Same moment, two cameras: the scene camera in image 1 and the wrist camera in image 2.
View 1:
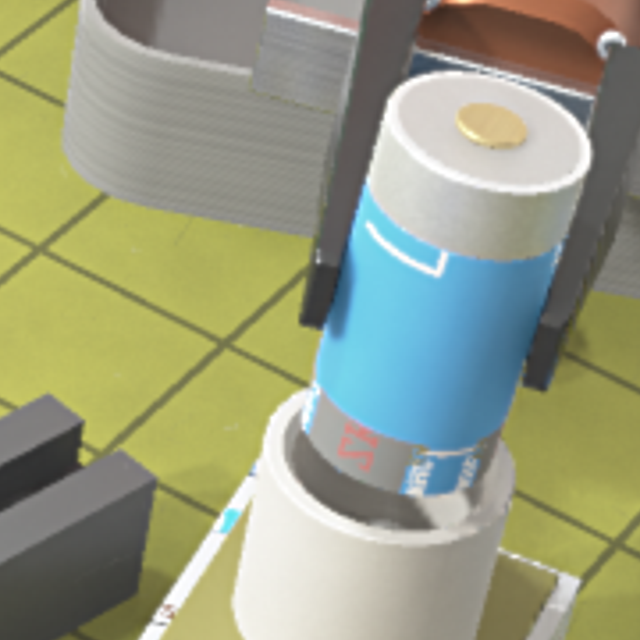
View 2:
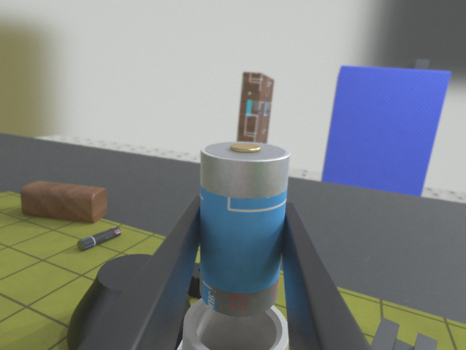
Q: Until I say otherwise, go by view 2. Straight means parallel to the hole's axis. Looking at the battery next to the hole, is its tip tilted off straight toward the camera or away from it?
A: Its tip is tilted off away from the camera.
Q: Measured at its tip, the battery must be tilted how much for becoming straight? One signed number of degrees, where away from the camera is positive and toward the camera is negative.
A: -3°
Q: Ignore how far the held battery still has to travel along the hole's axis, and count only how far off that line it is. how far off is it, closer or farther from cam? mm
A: farther, 6.6 mm
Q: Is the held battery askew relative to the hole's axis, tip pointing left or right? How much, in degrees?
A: 3° right
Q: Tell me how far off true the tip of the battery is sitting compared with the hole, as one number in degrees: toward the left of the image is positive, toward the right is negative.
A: -3°
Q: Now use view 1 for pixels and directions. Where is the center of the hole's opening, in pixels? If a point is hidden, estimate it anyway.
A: (390, 457)
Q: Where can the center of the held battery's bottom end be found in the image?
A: (397, 434)
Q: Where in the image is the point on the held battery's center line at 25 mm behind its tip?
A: (434, 314)
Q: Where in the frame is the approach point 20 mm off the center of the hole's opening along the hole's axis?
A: (412, 367)
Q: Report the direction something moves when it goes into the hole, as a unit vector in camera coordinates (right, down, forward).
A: [-0.14, 0.69, 0.71]
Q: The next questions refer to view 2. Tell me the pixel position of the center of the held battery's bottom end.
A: (238, 289)
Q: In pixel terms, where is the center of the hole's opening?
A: (236, 322)
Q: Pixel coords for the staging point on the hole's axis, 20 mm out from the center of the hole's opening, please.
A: (241, 279)
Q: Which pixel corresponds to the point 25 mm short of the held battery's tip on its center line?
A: (241, 237)
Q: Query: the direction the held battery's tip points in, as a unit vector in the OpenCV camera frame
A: [-0.03, 0.96, 0.29]
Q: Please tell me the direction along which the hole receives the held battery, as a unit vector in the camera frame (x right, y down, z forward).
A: [-0.09, 0.97, 0.23]
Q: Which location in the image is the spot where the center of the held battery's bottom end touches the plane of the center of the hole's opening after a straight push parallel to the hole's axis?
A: (236, 311)
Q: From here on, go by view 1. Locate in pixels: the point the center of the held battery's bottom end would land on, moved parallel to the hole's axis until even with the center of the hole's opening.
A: (386, 482)
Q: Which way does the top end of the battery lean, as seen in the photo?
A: Right
